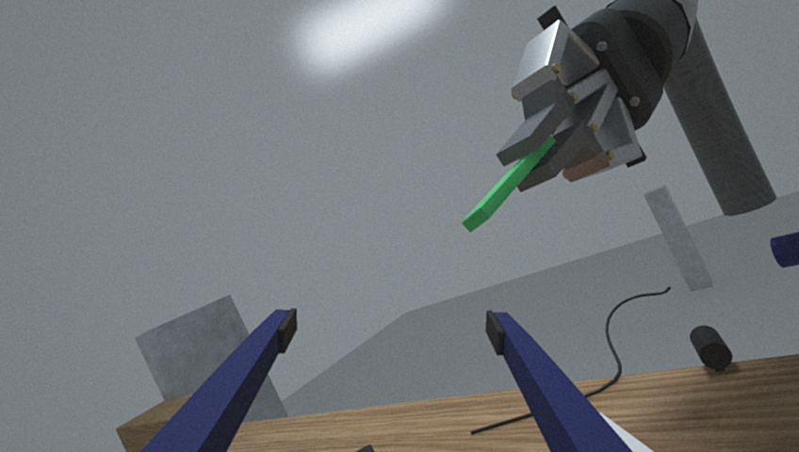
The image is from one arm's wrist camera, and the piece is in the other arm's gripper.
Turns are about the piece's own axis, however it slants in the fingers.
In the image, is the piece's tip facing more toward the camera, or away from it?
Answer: toward
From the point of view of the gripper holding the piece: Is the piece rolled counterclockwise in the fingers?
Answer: no
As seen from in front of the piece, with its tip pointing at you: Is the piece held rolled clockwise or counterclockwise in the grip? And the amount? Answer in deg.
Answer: counterclockwise, 11°
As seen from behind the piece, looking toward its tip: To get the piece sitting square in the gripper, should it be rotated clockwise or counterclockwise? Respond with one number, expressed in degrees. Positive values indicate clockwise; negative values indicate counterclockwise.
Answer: -11
